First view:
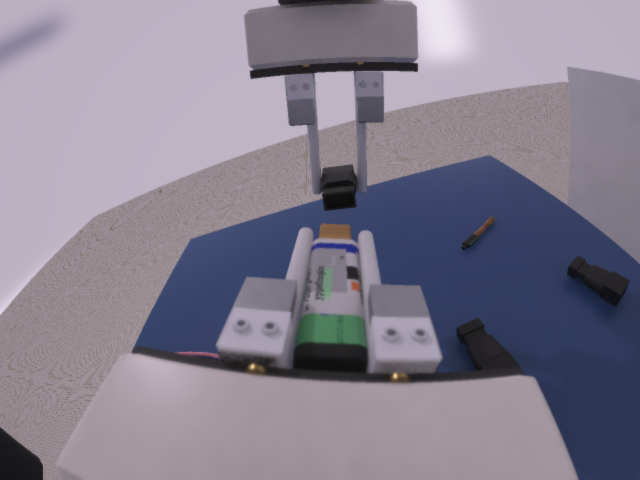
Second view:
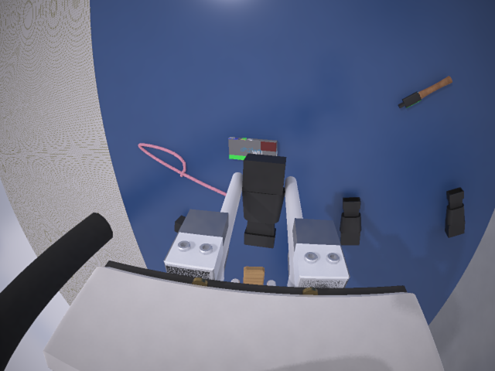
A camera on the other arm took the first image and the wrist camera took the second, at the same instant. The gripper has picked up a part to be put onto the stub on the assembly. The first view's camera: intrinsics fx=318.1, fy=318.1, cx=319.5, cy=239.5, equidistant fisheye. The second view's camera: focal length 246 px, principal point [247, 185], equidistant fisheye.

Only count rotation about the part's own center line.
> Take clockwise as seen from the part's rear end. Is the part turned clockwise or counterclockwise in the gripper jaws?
Clockwise
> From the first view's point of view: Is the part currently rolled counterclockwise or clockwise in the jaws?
Counterclockwise
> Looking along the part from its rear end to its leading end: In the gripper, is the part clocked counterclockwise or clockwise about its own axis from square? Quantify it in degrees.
Clockwise, 5°
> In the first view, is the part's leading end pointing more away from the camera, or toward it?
Toward
